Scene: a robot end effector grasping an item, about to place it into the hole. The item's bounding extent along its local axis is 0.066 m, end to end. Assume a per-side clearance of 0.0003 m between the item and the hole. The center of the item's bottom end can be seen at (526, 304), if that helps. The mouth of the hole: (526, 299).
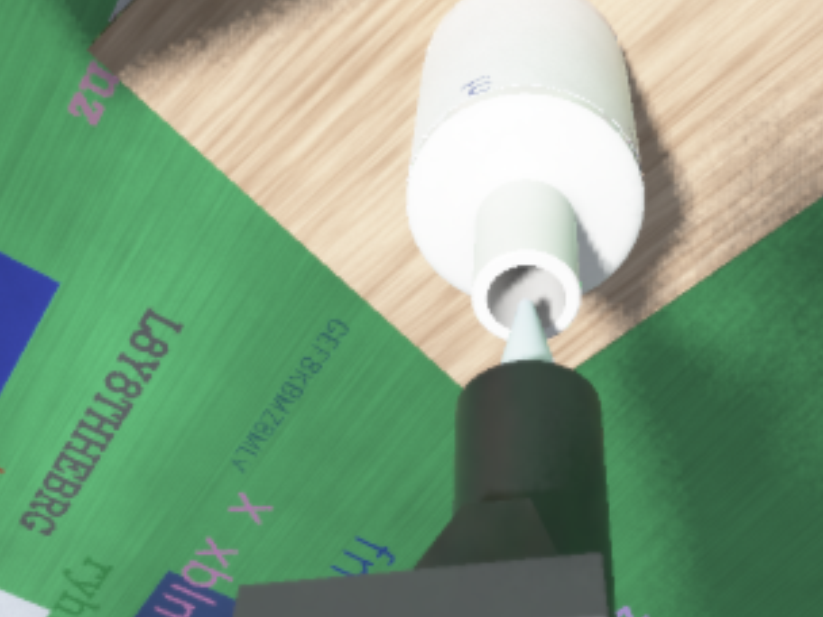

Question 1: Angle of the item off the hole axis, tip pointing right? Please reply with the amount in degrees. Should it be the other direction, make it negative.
-0.5
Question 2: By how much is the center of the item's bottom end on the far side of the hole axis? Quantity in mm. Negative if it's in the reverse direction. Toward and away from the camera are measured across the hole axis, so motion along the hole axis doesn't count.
0
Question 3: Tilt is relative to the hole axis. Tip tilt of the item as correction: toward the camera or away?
As correction, the tip should be tilted 8.4° away from the camera.
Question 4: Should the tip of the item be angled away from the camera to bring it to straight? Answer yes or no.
yes
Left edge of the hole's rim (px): (486, 299)
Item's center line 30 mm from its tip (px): (529, 458)
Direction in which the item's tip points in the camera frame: [-0.02, -0.76, 0.65]
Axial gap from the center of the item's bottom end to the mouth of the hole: 1 mm
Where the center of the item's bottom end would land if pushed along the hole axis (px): (526, 300)
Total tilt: 8.5°
